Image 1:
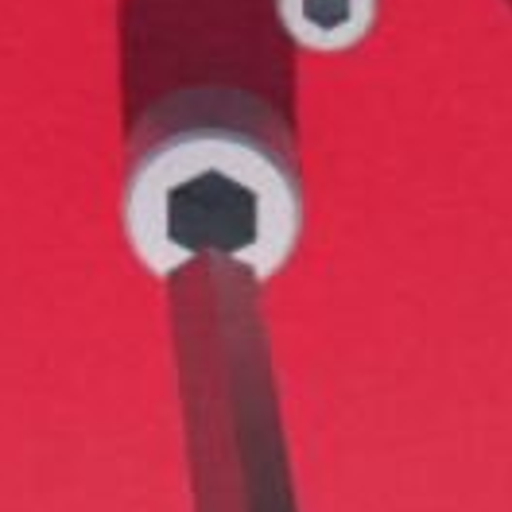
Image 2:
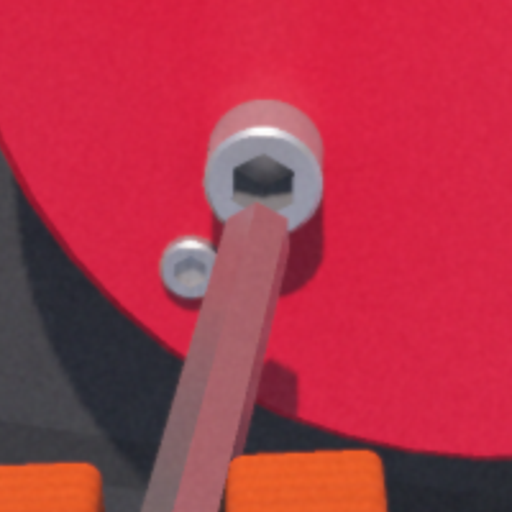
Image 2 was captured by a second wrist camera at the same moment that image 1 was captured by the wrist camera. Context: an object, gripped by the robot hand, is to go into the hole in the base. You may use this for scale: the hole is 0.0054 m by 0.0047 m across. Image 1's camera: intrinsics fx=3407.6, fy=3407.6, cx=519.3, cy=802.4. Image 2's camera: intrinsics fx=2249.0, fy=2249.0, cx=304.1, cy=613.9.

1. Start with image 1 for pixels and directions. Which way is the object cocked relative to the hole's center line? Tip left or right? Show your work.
Tip at (211, 290)
10 mm back along its center line: (225, 386)
If it were straight, that would be at (210, 385)
The difference has a component of 14.6 px right
At about 21.52 px/mm, that's 14.6 / 21.52 = 0.7 mm
Its back end leans asin(0.7 / 10) = 4° that way, so its tip points left
So: Left
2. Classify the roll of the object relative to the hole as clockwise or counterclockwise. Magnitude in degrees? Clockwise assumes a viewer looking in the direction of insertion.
5° counterclockwise
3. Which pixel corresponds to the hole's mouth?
(211, 216)
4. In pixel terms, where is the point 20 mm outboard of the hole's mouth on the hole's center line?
(210, 398)
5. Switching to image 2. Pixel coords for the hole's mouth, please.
(262, 186)
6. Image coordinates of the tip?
(258, 232)
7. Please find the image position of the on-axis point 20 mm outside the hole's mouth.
(252, 300)
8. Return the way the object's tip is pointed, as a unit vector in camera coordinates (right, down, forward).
[0.09, -0.55, 0.83]
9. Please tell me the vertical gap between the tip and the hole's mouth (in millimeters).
8.6
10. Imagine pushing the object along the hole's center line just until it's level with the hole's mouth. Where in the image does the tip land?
(263, 186)
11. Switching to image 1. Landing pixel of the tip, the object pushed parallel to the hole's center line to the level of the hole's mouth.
(211, 216)
